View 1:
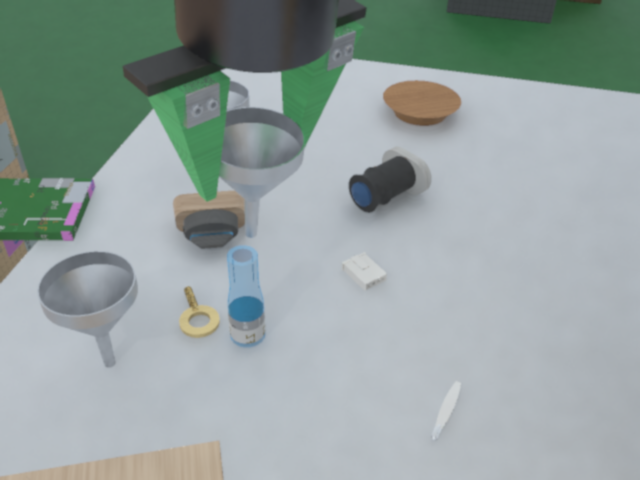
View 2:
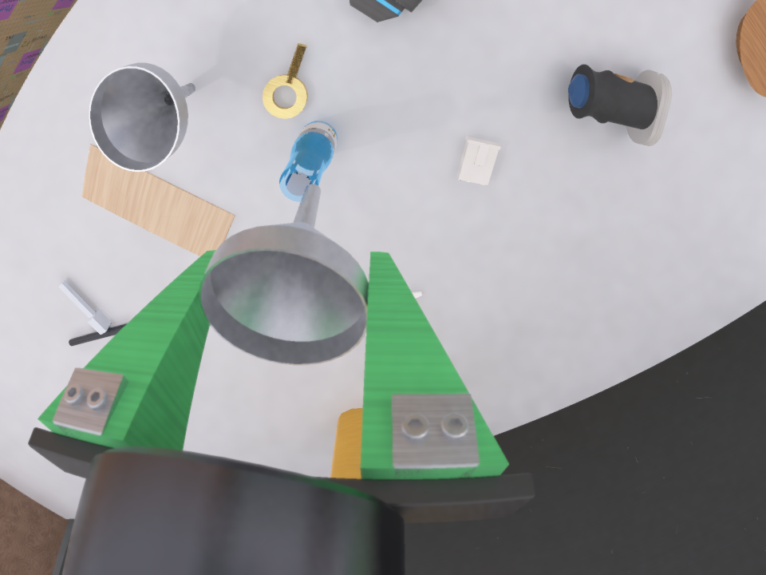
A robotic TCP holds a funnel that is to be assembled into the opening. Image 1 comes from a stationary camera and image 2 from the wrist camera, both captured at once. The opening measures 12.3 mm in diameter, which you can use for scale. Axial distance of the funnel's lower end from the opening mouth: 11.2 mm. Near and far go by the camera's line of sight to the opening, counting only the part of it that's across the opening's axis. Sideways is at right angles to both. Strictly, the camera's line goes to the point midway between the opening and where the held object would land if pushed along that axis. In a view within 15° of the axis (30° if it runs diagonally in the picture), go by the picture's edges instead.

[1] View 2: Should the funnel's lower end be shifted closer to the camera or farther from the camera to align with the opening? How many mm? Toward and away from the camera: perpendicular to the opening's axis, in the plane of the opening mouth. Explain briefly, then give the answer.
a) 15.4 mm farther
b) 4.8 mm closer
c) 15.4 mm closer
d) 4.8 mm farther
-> View 2: leading end at (313, 190), opening at (298, 184)
View 1: leading end at (251, 233), opening at (242, 255)
Let g be the gap along the axis, d the offset away from view 2's camera, and s the offset to the right in view 2
s ≈ 7.2 mm
In view 2 it looks 0.3 mm out along the axis: 0.44 g + 0.9 d - 0.04 s = 0.3
In view 1 it looks 12.5 mm out along the axis: 0.75 g - 0.65 d + 0.14 s = 12.5
Solving: g = 11.2 mm, d = -4.8 mm
So: d
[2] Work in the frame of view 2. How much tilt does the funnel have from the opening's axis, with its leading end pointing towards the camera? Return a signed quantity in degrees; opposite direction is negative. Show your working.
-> Leading end at (313, 190)
50 mm back along its center line: (292, 268)
If it were straight, that would be at (292, 255)
The difference has a component of 13.4 px farther from the camera
At about 2.4 px/mm, that's 13.4 / 2.4 = 5.6 mm
Its tail end leans asin(5.6 / 50) = 6° that way, so its leading end points closer to the camera
So: +6
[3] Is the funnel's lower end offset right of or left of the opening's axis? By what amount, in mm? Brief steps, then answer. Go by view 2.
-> Leading end at (313, 190), opening at (298, 184)
Gap along the axis ≈ 11.2 mm
Pushed straight in, it lands at (316, 180)
Its miss has a component of 15.5 px right
Scale that way ≈ 2.15 px/mm
Offset = 15.5 / 2.15 = 7.2 mm
So: 7.2 mm right
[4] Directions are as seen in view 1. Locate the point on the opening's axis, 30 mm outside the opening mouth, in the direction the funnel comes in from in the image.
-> (239, 215)
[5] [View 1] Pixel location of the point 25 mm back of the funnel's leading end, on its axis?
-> (252, 202)
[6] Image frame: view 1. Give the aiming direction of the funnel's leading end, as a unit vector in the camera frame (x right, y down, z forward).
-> [-0.09, 0.70, 0.71]
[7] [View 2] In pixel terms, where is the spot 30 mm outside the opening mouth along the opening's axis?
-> (285, 214)
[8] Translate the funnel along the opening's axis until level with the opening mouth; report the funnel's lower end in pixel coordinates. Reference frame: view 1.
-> (251, 247)
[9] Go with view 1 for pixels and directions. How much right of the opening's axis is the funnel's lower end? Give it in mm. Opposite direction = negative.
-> +6.0
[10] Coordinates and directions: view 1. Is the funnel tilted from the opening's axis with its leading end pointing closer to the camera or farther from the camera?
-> Farther
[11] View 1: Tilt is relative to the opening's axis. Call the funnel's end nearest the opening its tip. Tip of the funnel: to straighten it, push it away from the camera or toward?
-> Toward
